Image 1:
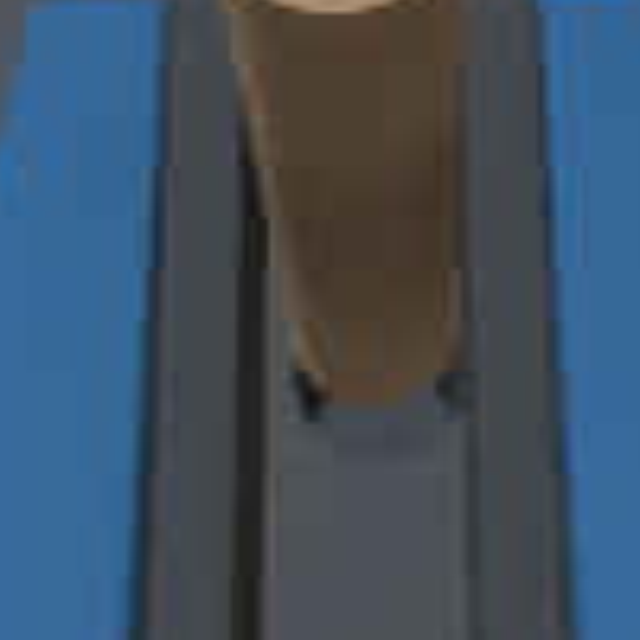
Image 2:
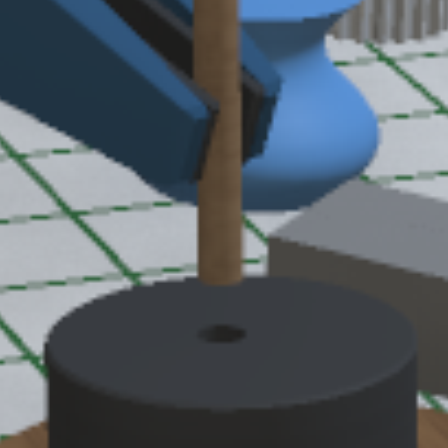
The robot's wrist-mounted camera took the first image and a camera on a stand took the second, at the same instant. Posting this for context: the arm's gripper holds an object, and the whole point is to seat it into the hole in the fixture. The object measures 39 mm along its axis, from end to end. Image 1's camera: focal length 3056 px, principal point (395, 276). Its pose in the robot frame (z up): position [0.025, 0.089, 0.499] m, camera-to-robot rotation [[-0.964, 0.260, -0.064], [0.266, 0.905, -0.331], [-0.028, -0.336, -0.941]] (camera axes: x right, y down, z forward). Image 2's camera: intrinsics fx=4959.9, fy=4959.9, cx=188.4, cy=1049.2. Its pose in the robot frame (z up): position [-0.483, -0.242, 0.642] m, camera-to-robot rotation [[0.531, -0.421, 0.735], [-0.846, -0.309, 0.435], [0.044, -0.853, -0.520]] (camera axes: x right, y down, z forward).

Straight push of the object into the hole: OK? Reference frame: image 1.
Yes. It's lined up and straight, so slide it straight in.

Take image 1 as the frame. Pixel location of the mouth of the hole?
(380, 378)

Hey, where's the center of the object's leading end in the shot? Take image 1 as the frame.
(374, 326)

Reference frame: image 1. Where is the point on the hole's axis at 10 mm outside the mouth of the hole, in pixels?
(375, 309)

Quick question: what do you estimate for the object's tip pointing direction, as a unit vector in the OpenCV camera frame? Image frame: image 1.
[0.02, 0.26, 0.97]

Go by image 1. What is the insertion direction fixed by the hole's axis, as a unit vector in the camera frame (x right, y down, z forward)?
[0.01, 0.26, 0.97]

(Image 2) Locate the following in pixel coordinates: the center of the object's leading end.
(221, 277)

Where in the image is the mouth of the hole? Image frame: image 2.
(221, 334)

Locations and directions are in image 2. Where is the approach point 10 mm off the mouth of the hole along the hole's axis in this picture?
(220, 258)

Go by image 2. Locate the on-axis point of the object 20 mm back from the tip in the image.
(218, 124)

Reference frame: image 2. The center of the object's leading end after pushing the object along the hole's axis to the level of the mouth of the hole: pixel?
(222, 334)

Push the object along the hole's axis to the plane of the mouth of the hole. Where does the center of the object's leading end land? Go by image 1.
(378, 376)
